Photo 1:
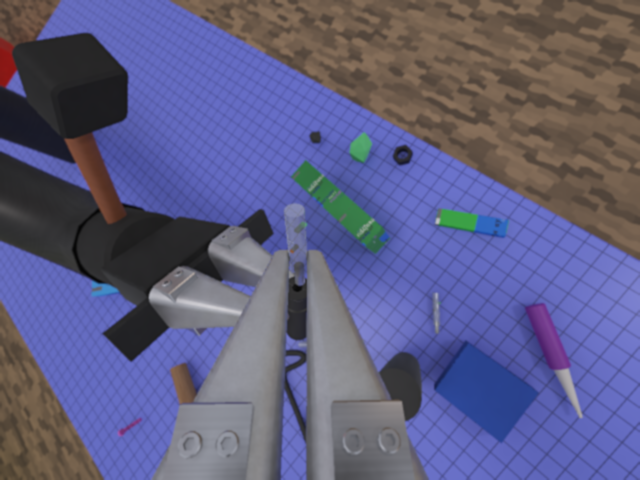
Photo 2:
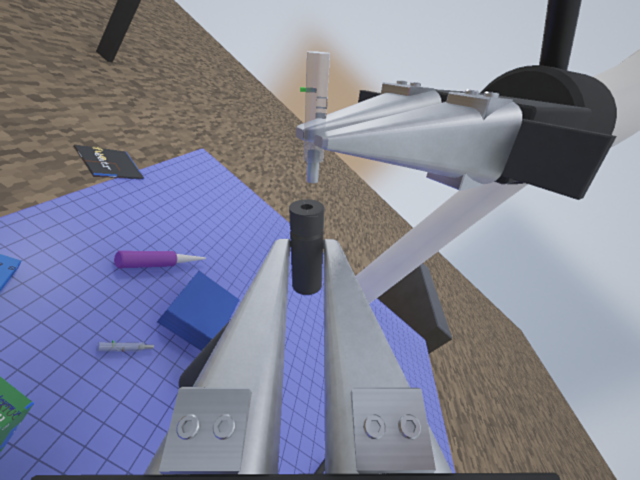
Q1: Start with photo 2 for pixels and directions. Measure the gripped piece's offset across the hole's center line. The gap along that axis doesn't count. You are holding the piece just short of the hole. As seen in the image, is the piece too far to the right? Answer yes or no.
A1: Yes
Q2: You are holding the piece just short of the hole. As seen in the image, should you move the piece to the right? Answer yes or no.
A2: No
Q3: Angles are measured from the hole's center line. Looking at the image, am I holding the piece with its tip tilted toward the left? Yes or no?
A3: Yes
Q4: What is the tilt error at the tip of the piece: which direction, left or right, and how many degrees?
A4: Left, 2.3°
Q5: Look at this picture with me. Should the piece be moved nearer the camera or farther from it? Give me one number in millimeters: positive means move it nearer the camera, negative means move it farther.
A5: +3.0 mm
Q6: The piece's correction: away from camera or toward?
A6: Toward the camera.
